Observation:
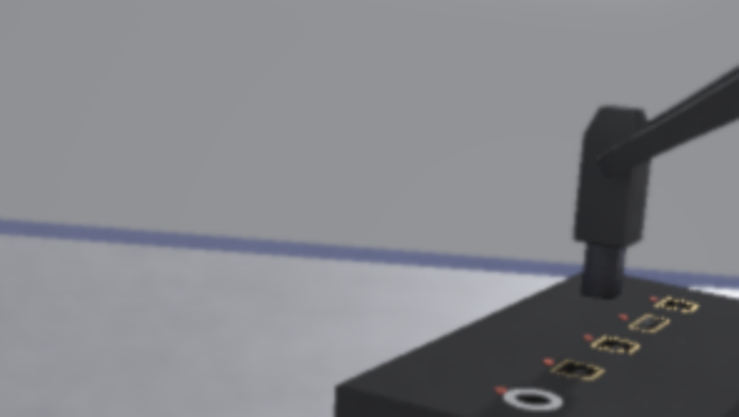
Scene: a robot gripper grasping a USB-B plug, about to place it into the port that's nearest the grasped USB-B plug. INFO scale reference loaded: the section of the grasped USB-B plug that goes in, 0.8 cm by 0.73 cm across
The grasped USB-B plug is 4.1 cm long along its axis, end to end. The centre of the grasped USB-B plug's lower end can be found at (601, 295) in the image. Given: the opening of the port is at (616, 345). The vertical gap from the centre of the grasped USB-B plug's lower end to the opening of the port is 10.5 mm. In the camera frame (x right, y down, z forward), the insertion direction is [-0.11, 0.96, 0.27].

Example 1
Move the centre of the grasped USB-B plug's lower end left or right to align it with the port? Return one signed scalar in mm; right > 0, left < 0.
5
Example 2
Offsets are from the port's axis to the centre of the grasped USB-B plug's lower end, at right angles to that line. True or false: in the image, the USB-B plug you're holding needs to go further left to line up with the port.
False
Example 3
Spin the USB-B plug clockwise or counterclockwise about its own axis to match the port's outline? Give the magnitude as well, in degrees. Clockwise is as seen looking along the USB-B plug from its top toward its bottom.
Hard to tell from this view: somewhere between 24 degrees clockwise and 8 degrees counterclockwise. A closer look or another angle would help.
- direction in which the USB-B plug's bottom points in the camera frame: [-0.09, 0.96, 0.25]
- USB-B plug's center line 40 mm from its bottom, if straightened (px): (624, 111)
